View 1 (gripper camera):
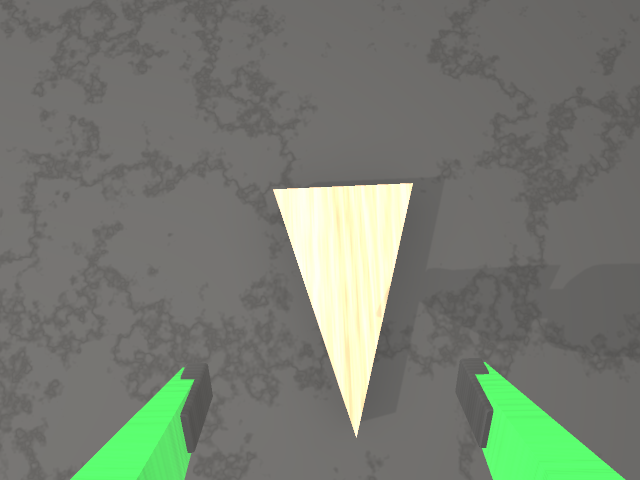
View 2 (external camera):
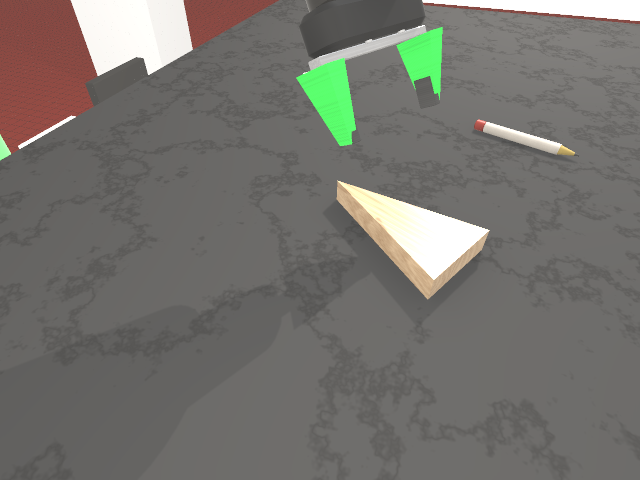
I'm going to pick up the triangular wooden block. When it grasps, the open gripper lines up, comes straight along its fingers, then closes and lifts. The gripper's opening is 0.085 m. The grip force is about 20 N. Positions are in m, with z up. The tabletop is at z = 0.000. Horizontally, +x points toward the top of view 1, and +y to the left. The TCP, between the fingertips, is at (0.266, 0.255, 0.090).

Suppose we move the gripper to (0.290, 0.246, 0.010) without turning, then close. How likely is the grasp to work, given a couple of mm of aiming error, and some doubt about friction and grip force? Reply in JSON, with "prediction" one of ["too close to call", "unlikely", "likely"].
{"prediction": "likely"}

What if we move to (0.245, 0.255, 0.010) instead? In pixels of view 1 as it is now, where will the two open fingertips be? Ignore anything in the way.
(251, 387) and (408, 384)

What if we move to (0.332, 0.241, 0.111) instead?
(242, 179) and (514, 174)

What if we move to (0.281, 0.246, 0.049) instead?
(255, 326) and (442, 323)

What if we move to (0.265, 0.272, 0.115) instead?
(125, 404) and (427, 399)
